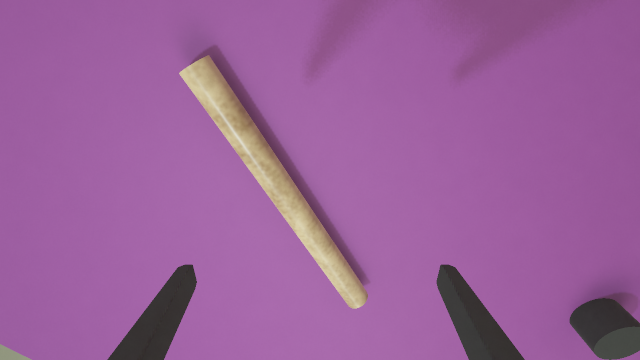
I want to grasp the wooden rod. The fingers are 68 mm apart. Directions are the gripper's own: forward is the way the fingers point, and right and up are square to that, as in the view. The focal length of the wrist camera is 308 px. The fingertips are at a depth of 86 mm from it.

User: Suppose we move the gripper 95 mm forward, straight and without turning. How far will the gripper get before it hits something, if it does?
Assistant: About 87 mm

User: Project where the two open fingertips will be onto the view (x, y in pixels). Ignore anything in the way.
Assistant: [255, 147] and [378, 148]

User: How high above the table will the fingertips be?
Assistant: 9 mm

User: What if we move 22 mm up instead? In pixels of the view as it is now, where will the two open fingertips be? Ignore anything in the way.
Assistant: [178, 206] and [454, 206]

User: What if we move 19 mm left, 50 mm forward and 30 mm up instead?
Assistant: [177, 117] and [358, 118]

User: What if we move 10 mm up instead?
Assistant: [188, 245] and [445, 246]

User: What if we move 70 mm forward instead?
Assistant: [246, 166] and [387, 166]

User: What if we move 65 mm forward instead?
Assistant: [244, 171] and [389, 171]

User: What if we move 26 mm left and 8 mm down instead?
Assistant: [109, 294] and [343, 294]
